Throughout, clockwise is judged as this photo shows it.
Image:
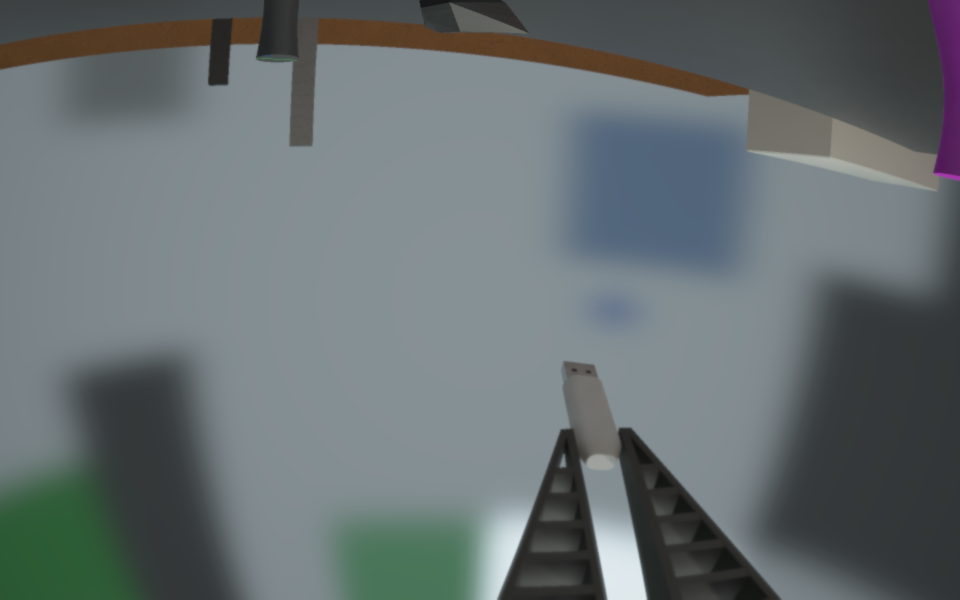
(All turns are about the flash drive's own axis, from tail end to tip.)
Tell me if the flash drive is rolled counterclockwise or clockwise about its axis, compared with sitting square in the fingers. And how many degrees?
9 degrees clockwise
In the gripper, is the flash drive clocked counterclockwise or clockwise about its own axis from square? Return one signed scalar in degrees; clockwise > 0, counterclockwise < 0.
9
